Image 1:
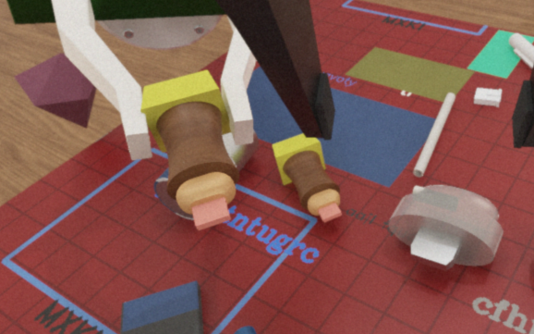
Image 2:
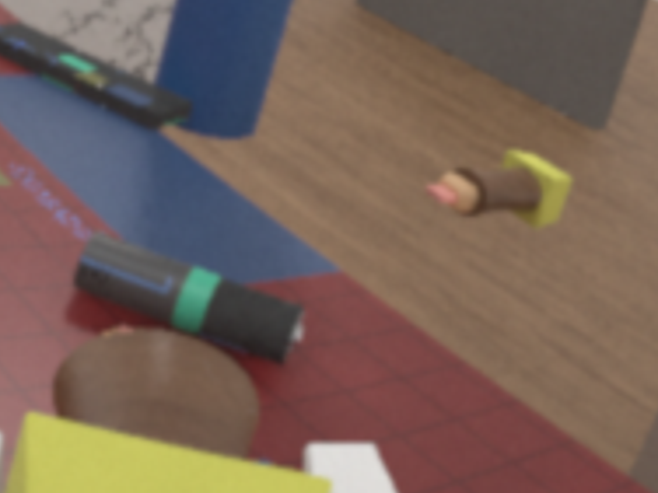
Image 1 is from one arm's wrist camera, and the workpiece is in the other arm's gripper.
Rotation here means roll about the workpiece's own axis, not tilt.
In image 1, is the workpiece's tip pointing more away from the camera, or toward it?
Toward
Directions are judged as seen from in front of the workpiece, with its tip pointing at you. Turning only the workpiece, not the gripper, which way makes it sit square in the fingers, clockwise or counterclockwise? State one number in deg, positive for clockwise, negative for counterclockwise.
12
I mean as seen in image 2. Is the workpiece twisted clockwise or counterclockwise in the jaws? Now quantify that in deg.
12 degrees clockwise
